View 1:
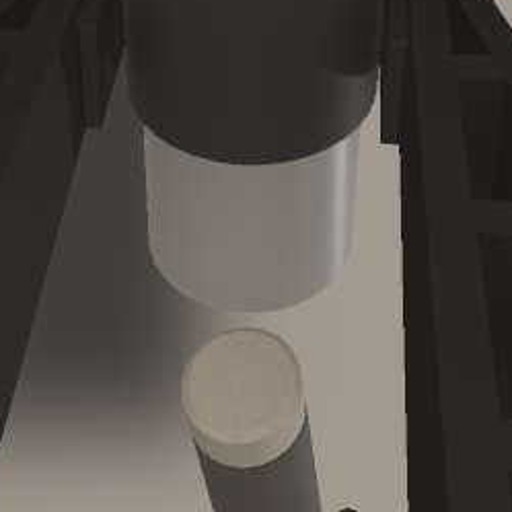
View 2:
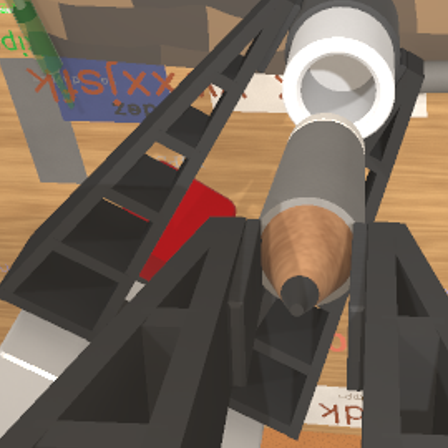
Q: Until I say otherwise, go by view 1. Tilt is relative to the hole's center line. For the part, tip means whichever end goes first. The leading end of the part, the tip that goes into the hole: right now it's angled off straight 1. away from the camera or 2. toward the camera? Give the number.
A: 2
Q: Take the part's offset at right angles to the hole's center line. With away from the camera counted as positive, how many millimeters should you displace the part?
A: 4 mm
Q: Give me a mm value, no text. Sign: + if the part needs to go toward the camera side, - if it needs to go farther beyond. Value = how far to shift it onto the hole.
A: -4
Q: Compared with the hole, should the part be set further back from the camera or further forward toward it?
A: Further back
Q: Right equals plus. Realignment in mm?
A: 1 mm
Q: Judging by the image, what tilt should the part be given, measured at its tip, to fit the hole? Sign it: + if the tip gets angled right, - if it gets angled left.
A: 6°
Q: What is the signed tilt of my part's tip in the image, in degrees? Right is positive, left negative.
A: -6°
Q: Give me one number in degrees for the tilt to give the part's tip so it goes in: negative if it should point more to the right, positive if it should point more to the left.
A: -6°
